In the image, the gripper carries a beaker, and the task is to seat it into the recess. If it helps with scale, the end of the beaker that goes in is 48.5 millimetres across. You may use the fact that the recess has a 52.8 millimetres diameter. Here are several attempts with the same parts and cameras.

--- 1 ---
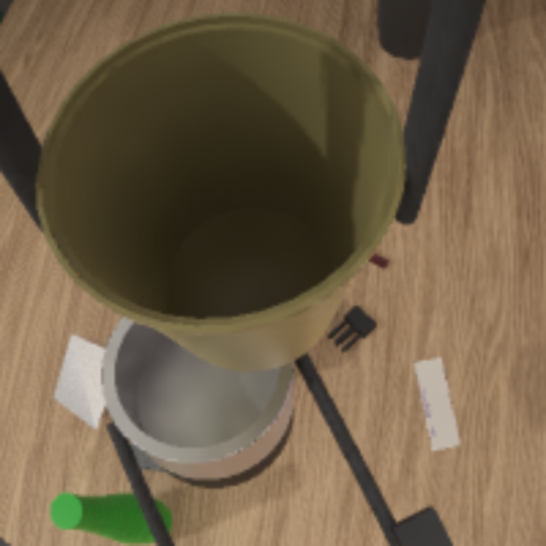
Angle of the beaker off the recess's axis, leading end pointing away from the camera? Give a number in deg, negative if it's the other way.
10
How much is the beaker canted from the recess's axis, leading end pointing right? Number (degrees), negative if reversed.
3
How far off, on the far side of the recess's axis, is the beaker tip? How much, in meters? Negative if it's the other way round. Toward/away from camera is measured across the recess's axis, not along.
0.0071
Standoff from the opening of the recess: 0.0286 m

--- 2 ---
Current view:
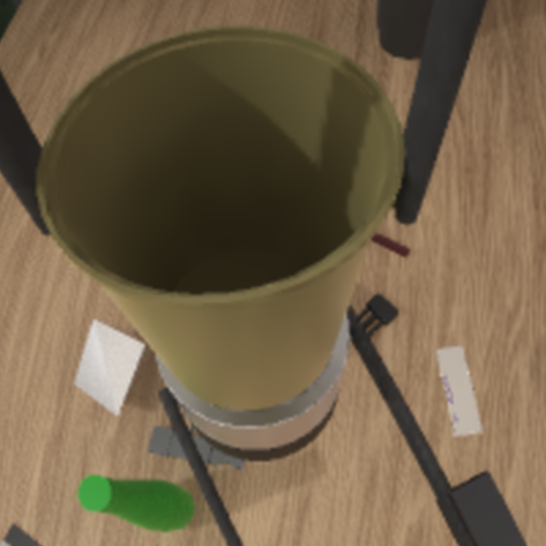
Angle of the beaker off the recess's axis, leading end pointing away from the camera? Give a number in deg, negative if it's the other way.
0
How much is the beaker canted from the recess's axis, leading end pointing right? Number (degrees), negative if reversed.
0
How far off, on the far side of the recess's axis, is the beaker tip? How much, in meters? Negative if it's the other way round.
-0.0082
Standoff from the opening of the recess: 0.0247 m

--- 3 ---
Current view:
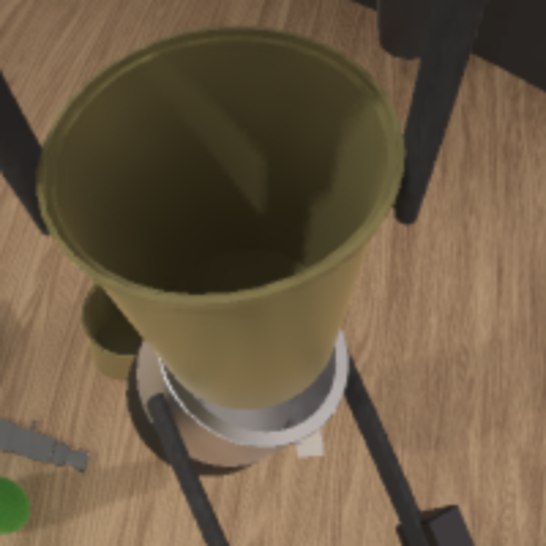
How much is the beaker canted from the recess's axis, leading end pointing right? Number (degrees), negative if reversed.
25
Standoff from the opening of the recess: 0.0163 m
